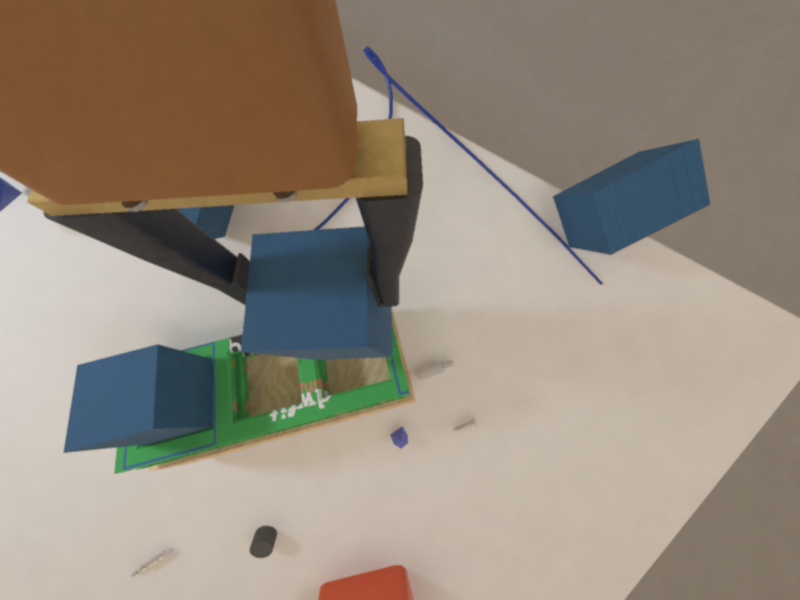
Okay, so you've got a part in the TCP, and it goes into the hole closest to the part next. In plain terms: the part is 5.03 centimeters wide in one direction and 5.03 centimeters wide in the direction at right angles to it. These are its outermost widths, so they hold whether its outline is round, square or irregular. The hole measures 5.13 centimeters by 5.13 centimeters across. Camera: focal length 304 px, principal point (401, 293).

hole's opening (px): (349, 354)
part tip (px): (354, 320)
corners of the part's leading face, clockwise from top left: (319, 286), (390, 282), (392, 357), (316, 360)
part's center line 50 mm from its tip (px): (331, 304)
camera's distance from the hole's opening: 23.9 cm
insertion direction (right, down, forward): [0.06, 0.37, 0.93]
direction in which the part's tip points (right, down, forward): [0.09, 0.25, 0.96]
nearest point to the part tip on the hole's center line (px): (337, 343)
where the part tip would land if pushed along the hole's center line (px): (363, 333)
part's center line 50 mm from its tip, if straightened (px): (334, 291)
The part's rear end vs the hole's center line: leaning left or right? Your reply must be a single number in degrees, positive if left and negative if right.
+1.5
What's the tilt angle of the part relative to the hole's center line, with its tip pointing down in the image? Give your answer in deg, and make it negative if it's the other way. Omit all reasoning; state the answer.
-7.5
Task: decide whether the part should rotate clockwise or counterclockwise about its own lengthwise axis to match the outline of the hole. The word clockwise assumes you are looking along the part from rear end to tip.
counterclockwise
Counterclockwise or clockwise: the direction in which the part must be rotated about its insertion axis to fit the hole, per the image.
counterclockwise
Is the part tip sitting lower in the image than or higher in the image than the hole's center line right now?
higher
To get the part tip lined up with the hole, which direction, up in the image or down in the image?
down
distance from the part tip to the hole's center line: 19 mm
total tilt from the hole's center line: 7.7 degrees
